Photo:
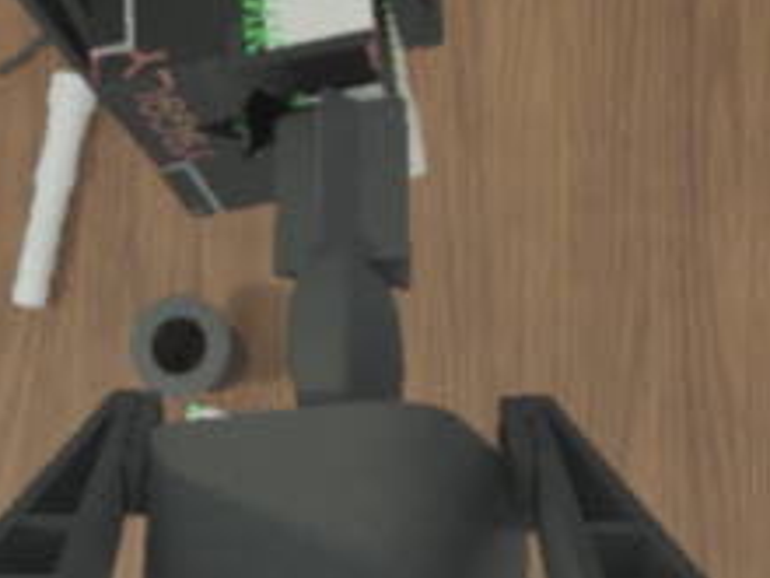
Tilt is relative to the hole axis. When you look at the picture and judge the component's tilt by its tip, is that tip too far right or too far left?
The tip is too far right.

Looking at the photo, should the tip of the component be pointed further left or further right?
It should be pointed further left.

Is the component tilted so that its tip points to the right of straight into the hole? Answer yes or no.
yes

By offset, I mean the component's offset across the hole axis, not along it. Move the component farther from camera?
Yes

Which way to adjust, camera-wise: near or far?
Far.

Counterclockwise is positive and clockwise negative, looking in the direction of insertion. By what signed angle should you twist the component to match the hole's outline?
-9.1°

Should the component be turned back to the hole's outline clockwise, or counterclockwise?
clockwise

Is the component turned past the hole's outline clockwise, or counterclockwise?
counterclockwise

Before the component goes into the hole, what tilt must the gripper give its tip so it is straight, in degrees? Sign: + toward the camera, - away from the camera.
-1.6°

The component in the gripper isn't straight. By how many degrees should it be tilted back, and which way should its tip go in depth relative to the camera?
1.6°, tip away from the camera

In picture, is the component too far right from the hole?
Yes

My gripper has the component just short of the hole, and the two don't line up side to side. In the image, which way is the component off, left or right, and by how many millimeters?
Right, 7.8 mm
